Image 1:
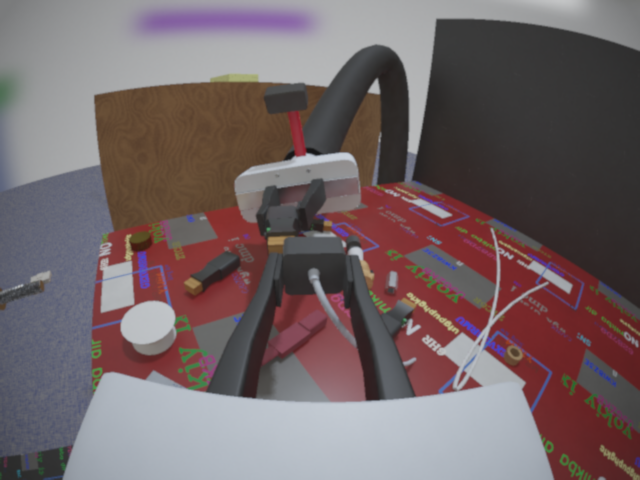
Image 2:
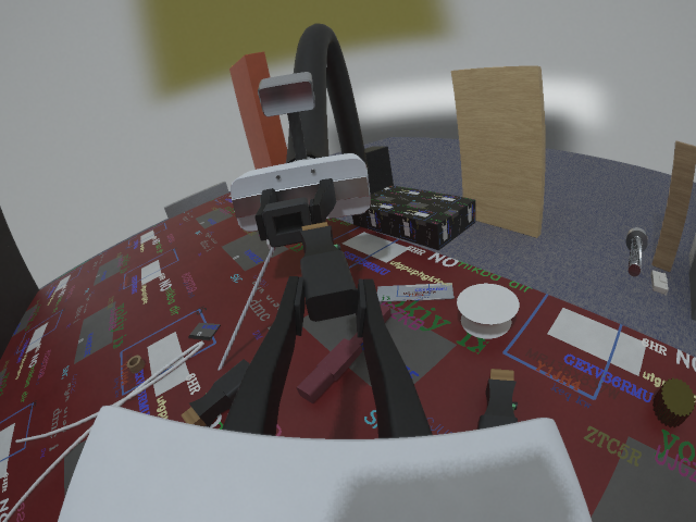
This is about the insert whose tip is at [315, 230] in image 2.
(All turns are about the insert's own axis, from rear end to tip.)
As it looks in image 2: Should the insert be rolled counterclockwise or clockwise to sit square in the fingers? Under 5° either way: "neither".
Clockwise
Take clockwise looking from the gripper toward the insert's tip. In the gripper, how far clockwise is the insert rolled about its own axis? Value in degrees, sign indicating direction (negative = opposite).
-8.7
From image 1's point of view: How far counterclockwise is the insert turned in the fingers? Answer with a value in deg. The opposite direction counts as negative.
-8.7
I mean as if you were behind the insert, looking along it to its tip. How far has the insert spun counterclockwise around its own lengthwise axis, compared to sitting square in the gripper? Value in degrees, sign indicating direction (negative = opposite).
8.7
